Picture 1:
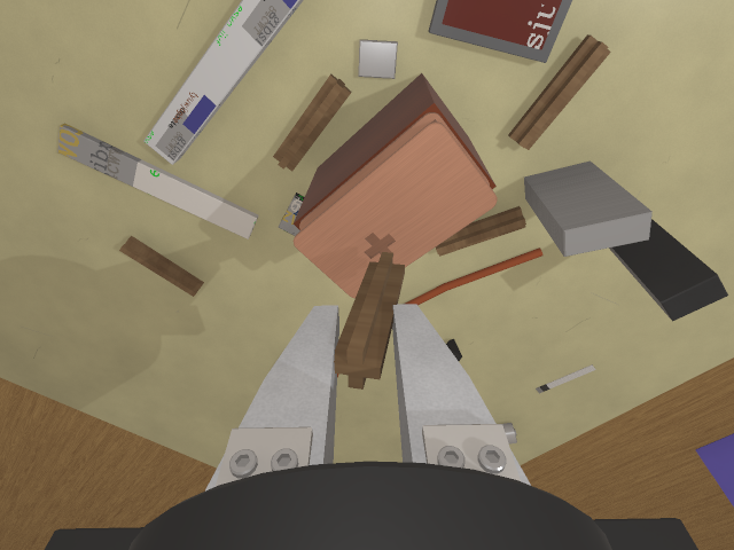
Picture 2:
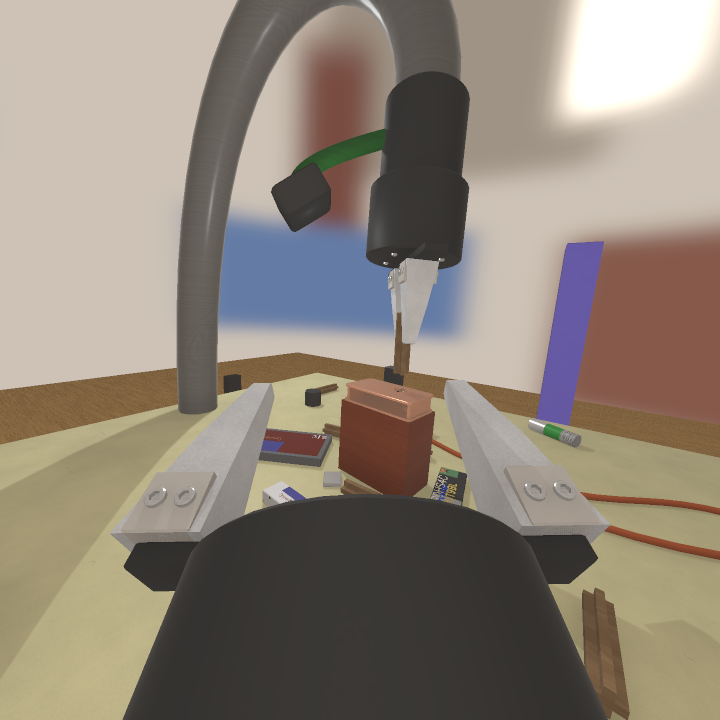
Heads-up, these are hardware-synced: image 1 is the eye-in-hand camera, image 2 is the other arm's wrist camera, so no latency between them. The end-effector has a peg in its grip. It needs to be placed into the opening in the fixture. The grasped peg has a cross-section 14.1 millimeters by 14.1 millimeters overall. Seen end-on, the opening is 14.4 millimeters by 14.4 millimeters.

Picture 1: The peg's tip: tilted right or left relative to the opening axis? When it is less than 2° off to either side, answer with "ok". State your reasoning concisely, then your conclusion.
Tip at (387, 267)
50 mm back along its center line: (361, 352)
If it were straight, that would be at (385, 361)
The difference has a component of 25.1 px left
At about 3.4 px/mm, that's 25.1 / 3.4 = 7.4 mm
Its tail end leans asin(7.4 / 50) = 9° that way, so its tip points right
Final answer: right
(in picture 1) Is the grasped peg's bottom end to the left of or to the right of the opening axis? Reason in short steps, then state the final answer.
Tip at (387, 267), opening at (379, 246)
Gap along the axis ≈ 16.7 mm
Pushed straight in, it lands at (387, 246)
Its miss has a component of 7.8 px right
Scale that way ≈ 2.31 px/mm
Offset = 7.8 / 2.31 = 3.4 mm
Final answer: right
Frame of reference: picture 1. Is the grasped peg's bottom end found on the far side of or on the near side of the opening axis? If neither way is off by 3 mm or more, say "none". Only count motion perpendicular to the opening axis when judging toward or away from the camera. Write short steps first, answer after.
Picture 1: tip at (387, 267), opening at (379, 246)
Picture 2: tip at (400, 372), opening at (400, 390)
Let g be the gap along the axis, d the offset away from picture 1's camera, and s the offset to the right in picture 1
s ≈ 3.4 mm
In picture 1 it looks 8.3 mm out along the axis: 0.51 g + 0.86 d - 0.02 s = 8.3
In picture 2 it looks 17.0 mm out along the axis: 0.97 g + 0.07 d + 0.25 s = 17.0
Solving: g = 16.7 mm, d = -0.1 mm
Final answer: none
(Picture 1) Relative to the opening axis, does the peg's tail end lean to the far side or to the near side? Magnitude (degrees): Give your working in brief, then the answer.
Tip at (387, 267)
50 mm back along its center line: (361, 352)
If it were straight, that would be at (385, 361)
The difference has a component of 6.9 px to the near side
At about 2.4 px/mm, that's 6.9 / 2.4 = 2.9 mm
Its tail end leans asin(2.9 / 50) = 3° that way, so its tip points to the far side
Final answer: near side, 3°
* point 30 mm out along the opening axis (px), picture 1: (377, 287)
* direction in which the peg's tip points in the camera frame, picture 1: [0.20, -0.51, 0.84]
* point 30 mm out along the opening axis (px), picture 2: (403, 359)
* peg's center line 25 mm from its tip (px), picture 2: (402, 347)
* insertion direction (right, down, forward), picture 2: [-0.06, 0.98, 0.17]
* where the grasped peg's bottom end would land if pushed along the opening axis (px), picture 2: (399, 389)
